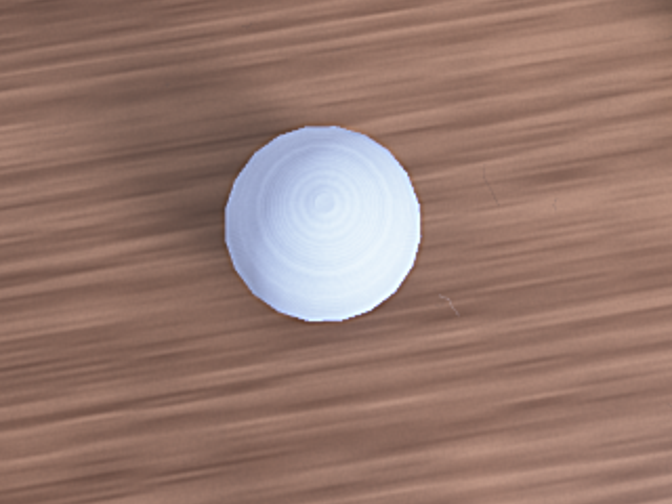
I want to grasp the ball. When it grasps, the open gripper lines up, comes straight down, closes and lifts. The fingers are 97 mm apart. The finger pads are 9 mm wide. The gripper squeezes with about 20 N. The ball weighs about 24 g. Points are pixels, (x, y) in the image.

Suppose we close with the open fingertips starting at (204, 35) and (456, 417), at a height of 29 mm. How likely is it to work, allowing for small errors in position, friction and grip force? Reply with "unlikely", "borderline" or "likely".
borderline
